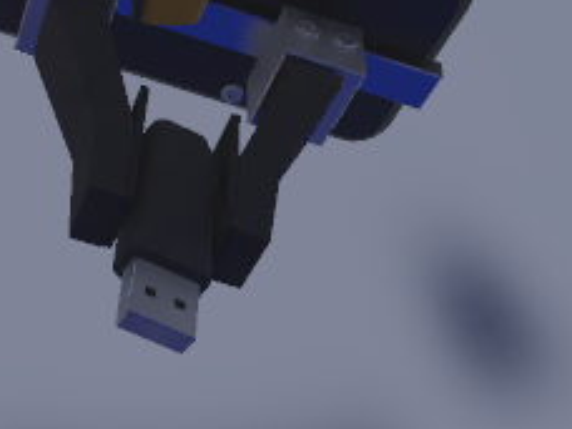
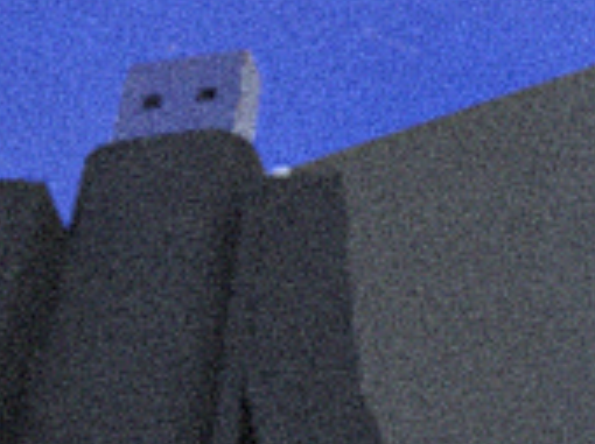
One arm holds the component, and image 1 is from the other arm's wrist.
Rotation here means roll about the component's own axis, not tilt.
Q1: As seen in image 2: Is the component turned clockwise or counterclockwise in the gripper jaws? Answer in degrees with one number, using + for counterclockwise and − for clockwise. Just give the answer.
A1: +10
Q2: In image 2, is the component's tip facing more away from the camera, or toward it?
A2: away
